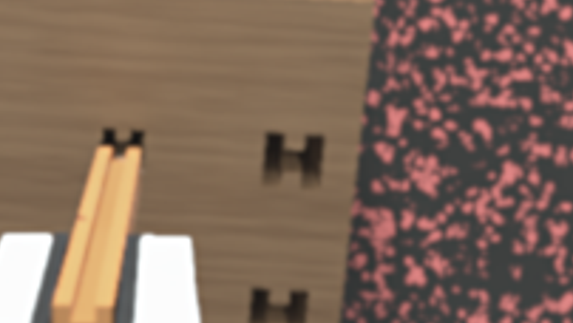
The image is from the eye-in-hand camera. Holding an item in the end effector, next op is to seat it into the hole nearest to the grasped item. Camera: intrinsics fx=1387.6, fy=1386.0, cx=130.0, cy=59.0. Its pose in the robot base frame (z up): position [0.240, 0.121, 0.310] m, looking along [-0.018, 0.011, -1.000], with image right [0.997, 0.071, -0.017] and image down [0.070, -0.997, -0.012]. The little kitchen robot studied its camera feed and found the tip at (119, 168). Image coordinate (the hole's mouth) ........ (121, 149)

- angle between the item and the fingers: 1°
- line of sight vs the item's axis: 16°
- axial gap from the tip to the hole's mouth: 8.7 mm
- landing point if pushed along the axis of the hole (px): (121, 149)
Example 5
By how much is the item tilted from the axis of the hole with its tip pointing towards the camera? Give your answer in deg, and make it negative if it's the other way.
-6
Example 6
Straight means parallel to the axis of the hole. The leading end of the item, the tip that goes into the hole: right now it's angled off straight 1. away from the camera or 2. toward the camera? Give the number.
1
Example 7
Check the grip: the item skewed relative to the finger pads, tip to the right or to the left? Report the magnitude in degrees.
right, 1°
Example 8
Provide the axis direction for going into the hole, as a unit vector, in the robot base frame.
[0.00, 0.30, -0.95]
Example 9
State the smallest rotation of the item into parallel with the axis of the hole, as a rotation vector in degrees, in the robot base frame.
[6, 1, 0]
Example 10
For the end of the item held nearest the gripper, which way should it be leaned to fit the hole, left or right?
right
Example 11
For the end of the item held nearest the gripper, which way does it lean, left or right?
left
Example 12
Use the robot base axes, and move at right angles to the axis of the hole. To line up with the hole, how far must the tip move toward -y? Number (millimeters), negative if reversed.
0.0
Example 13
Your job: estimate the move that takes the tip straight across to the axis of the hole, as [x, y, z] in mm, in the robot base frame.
[0.0, 0.0, 0.0]
